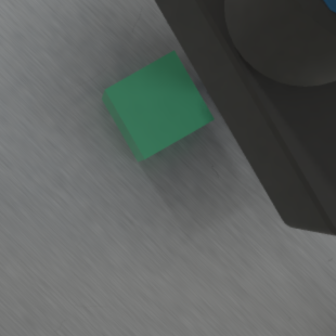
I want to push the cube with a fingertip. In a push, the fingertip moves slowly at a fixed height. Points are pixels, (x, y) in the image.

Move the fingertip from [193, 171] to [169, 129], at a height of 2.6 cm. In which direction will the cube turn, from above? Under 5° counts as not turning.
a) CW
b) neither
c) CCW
b
